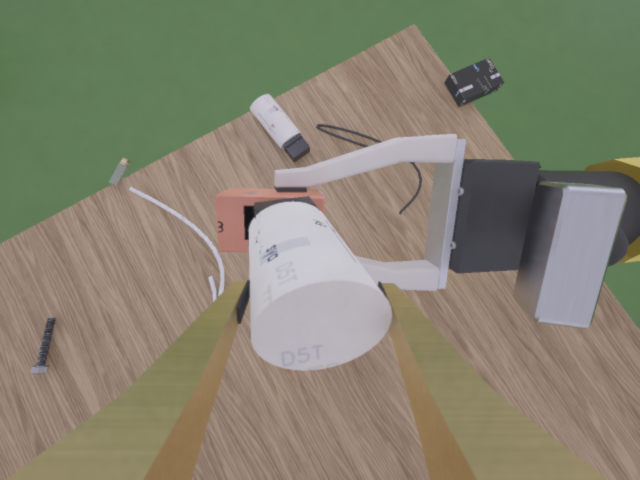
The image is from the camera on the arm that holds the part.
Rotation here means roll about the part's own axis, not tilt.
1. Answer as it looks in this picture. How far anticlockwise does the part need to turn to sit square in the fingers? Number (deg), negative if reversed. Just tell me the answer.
-5
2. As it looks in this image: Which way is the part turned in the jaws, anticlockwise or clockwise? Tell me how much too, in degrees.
Anticlockwise, 5 degrees
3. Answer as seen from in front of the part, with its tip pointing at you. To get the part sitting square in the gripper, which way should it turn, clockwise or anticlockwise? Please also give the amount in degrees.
Anticlockwise, 5 degrees
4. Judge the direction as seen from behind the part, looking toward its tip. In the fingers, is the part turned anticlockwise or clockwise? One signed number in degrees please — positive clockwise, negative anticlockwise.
-5
